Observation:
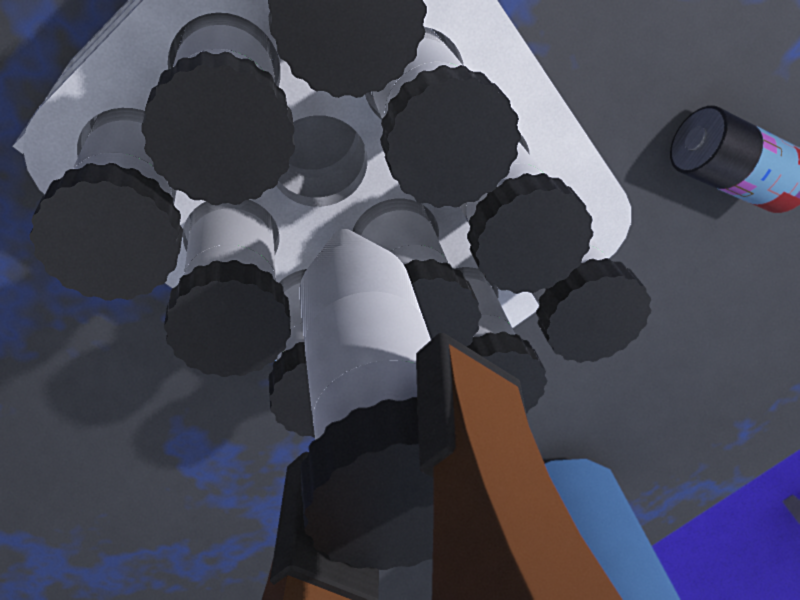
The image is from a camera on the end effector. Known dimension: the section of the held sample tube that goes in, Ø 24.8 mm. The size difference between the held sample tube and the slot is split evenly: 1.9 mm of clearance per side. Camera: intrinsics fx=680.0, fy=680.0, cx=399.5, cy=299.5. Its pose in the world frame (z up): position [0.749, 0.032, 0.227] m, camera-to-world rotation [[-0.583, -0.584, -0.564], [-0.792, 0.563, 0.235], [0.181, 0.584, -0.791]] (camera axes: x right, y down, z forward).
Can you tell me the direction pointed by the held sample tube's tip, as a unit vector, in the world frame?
[0.00, 0.00, -1.00]
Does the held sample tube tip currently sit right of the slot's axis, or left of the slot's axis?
Right
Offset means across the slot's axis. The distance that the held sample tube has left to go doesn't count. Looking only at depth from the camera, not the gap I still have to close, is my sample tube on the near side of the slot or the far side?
It's on the far side.
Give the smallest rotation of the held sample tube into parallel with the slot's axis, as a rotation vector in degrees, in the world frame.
[0, 0, 0]
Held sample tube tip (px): (343, 239)
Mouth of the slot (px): (318, 162)
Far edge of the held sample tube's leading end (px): (345, 249)
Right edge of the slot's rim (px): (367, 153)
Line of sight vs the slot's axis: 25 degrees
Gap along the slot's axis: 38.1 mm
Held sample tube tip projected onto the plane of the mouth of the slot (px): (328, 173)
